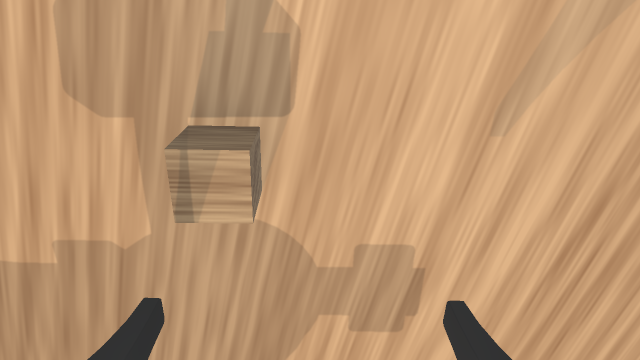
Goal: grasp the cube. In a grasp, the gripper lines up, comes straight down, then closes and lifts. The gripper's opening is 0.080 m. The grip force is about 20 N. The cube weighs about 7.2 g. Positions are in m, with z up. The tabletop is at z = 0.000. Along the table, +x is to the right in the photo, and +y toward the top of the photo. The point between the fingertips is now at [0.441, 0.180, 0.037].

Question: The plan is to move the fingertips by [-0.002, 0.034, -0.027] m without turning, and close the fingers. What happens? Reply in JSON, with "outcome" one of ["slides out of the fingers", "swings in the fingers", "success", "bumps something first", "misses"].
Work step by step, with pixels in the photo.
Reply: Open fingertips: [168, 160] and [424, 165]
Their height above the table: 0.010 m
Way in: clear.
The fingers overlap it by 0.013 m from their tips.
Width at the pads: 0.022 m
Once gripped, the pads press on it head-on.
Weight: about 7.2 g
Center of mass: [219, 172], 0.003 m horizontally from the middle of where it's gripped
The pads can hold that.
Answer: {"outcome": "success"}
